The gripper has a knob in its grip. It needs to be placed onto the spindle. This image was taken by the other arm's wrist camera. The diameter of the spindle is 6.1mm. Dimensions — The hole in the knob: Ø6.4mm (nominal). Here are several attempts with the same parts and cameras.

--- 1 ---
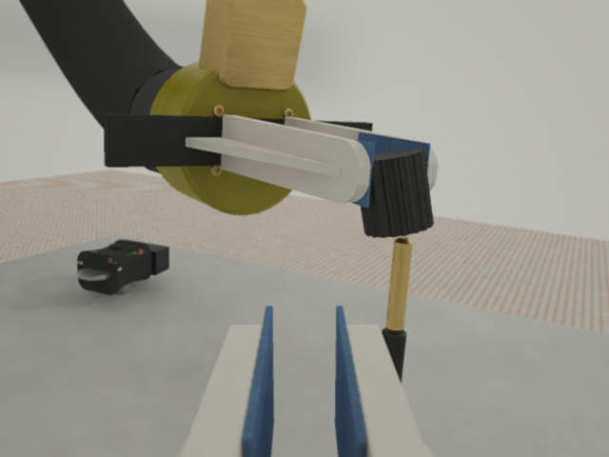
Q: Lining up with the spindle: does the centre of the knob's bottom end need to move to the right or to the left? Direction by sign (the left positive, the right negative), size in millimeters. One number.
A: -2
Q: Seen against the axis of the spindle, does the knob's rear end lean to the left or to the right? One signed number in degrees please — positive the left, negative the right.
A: 13
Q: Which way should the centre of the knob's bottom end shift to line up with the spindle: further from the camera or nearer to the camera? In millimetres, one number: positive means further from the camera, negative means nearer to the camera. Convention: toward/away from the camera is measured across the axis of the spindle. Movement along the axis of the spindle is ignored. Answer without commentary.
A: 2

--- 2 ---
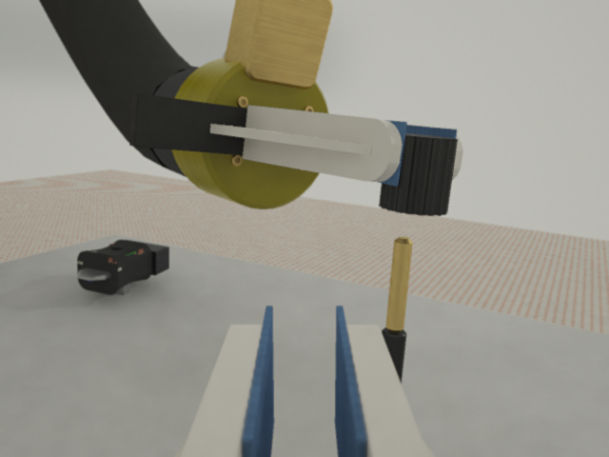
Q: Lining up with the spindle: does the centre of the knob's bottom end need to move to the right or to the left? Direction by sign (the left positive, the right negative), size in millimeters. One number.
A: 2
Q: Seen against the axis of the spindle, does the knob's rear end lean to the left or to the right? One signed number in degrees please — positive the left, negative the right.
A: -1
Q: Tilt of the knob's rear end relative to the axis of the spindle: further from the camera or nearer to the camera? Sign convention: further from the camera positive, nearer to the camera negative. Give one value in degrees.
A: 1
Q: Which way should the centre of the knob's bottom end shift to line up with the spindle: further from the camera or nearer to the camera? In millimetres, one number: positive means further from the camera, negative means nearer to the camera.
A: -3

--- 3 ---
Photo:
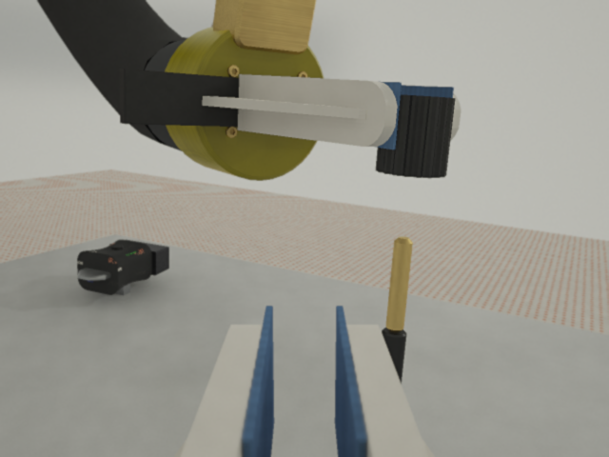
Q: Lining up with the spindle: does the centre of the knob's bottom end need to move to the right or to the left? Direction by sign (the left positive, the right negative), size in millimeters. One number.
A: 0
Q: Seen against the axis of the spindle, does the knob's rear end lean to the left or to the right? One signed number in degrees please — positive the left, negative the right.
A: 0
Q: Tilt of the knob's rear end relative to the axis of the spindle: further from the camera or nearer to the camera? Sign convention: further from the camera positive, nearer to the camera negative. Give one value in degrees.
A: 0
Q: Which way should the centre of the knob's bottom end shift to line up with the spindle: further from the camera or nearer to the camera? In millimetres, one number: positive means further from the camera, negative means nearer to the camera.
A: 0

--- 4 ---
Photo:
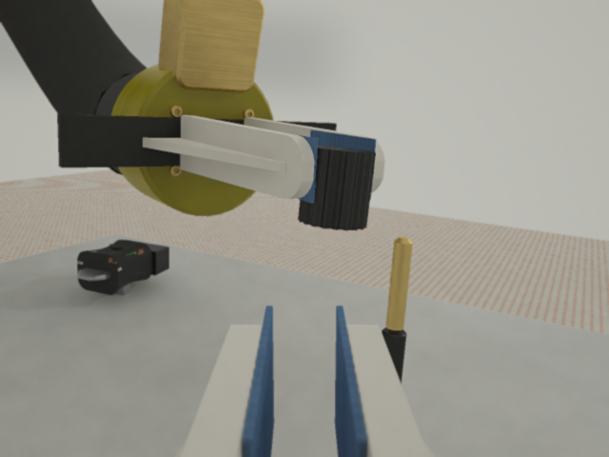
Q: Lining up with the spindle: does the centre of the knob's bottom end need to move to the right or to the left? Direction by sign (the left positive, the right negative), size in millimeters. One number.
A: -23
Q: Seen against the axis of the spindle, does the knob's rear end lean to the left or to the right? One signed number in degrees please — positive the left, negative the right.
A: -2
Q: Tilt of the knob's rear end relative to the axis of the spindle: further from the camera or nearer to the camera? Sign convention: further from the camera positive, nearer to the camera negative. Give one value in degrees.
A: 2
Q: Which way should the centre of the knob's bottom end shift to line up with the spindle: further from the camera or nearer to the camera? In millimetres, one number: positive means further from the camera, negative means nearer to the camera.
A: 4

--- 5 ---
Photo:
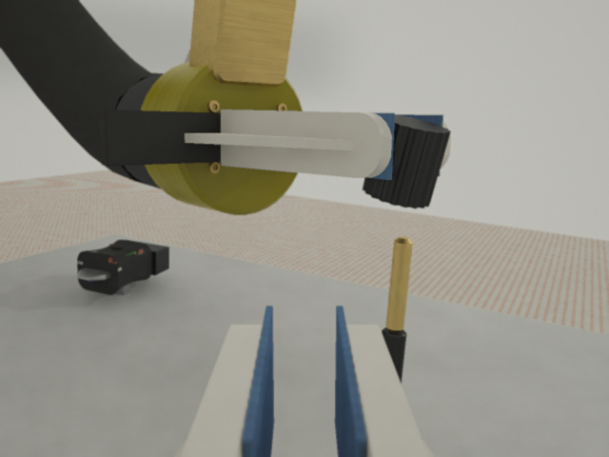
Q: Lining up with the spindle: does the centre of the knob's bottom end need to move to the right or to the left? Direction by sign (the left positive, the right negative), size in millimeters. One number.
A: -4
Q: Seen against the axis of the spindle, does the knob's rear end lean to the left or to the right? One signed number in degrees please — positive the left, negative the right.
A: -9
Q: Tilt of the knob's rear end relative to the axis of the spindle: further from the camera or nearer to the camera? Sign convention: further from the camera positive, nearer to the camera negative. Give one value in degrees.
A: -6
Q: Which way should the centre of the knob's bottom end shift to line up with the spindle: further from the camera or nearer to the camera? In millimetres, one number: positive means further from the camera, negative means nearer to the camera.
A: 0

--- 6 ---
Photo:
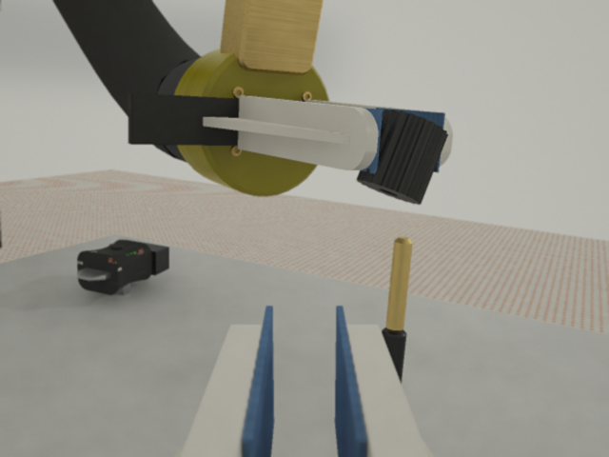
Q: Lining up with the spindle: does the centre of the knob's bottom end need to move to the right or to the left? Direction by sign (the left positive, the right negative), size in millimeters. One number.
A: -6
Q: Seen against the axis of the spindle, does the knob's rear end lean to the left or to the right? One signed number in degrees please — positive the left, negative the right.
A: -16
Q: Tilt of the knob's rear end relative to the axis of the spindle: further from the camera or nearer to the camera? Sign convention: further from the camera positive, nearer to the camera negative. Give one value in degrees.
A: 15
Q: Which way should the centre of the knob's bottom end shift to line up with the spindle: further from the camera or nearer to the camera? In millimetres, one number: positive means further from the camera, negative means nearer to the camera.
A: -1

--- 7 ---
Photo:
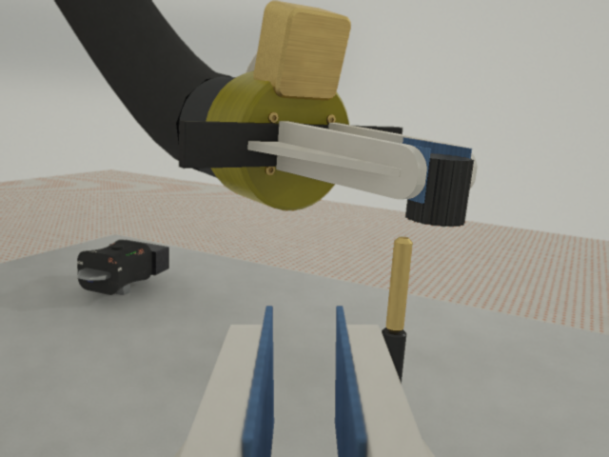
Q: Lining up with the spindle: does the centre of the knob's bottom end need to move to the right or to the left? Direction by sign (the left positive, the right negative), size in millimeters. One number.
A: 10
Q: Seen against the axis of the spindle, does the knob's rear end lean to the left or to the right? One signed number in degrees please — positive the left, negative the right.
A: -1
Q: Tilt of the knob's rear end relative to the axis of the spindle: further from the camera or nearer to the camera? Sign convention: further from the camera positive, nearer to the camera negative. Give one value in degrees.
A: 0
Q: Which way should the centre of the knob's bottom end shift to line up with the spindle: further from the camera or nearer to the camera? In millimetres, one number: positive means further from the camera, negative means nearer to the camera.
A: -33

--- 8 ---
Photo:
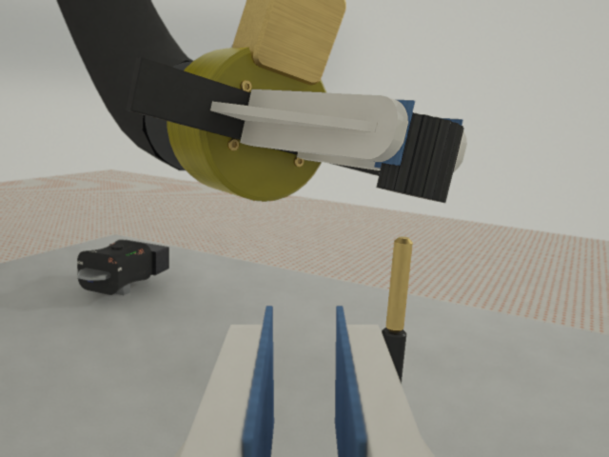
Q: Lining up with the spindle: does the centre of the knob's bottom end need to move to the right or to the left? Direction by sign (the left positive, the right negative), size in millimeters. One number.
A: 1
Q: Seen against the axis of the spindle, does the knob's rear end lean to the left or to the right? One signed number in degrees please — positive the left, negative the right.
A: -8
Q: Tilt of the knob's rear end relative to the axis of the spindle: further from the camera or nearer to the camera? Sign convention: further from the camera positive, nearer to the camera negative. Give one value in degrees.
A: 10
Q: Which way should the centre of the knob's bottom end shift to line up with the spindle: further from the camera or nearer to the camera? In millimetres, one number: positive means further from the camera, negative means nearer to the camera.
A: 2
